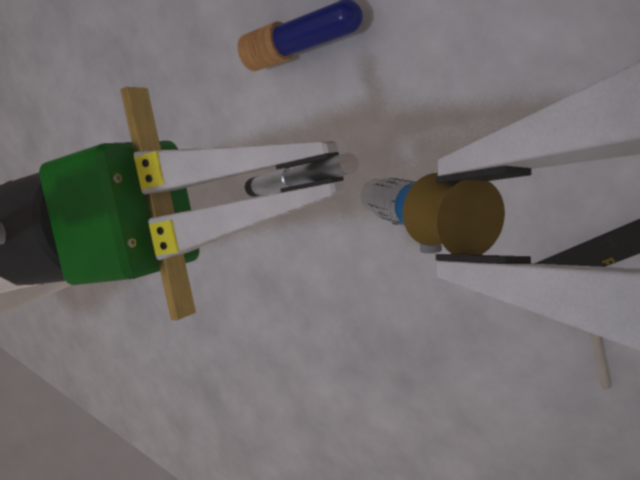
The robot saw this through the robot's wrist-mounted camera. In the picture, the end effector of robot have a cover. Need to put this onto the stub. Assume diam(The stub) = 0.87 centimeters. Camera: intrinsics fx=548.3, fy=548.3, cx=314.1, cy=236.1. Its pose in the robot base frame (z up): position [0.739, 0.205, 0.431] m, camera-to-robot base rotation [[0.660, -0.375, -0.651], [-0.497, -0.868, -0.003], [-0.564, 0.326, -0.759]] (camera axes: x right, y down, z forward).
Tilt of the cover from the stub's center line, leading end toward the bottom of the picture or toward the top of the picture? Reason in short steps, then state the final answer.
Leading end at (375, 195)
50 mm back along its center line: (449, 213)
If it were straight, that would be at (461, 183)
The difference has a component of 26.3 px toward the bottom of the picture
At about 3.15 px/mm, that's 26.3 / 3.15 = 8.3 mm
Its tail end leans asin(8.3 / 50) = 10° that way, so its leading end points toward the top of the picture
So: up

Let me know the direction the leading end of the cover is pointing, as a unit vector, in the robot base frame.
[-0.77, 0.34, -0.55]

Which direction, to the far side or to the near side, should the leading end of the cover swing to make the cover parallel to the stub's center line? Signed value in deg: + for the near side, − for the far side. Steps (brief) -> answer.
Leading end at (375, 195)
50 mm back along its center line: (449, 213)
If it were straight, that would be at (461, 183)
The difference has a component of 14.4 px to the near side
At about 2.47 px/mm, that's 14.4 / 2.47 = 5.8 mm
Its tail end leans asin(5.8 / 50) = 7° that way, so its leading end points to the far side
So: 7

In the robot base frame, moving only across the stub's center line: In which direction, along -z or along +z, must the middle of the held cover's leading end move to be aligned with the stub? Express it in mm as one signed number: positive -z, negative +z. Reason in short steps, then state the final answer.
Move toward the bottom of the picture ≈ -14.6 mm, along [-0.30, -0.94, 0.15]
Move to the far side ≈ -4.6 mm, along [0.37, -0.26, -0.89]
z: -14.6 × 0.15 + -4.6 × -0.89 = 1.9 mm
So: -1.9

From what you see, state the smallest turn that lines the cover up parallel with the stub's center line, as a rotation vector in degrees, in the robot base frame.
[-2, 9, 8]

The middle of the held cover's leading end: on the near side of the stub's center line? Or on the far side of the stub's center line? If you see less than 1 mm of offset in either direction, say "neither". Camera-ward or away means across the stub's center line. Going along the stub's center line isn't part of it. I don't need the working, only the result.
far side

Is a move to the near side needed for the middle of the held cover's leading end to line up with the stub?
yes
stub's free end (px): (349, 163)
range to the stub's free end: 22.5 cm
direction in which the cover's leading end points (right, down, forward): [-0.37, -0.18, 0.91]
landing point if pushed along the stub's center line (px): (365, 196)
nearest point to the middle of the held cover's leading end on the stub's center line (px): (359, 160)
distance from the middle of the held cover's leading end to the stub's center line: 15.3 mm
